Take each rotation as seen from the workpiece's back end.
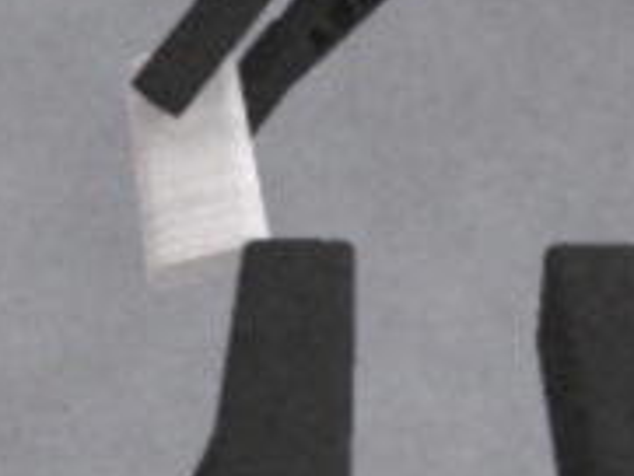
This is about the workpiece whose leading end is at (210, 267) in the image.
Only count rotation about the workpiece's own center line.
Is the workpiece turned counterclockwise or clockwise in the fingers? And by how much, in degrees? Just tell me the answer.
Counterclockwise, 18 deg
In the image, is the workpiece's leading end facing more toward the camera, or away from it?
Toward
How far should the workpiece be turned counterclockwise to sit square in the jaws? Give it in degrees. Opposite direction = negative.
-18
